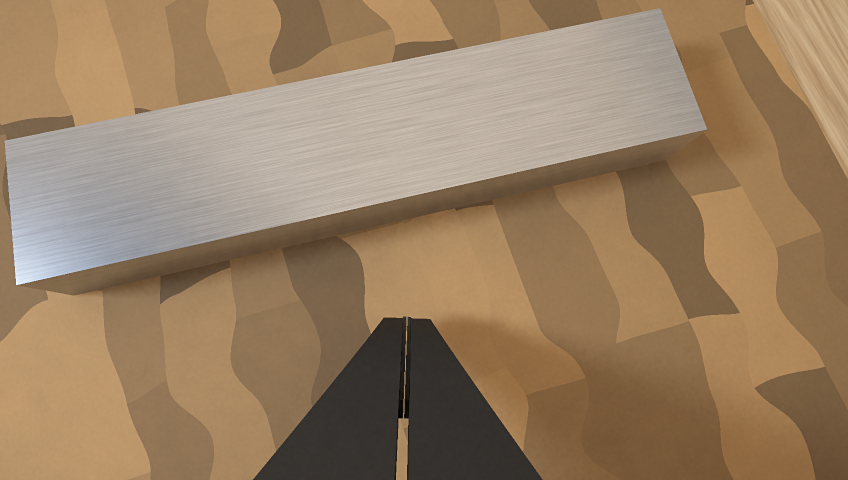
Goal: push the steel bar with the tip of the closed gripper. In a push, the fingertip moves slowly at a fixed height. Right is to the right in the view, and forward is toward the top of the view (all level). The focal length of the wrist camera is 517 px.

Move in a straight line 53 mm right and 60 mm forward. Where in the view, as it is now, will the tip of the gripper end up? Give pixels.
(606, 100)

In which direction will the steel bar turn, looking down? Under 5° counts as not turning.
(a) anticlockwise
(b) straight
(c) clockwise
a
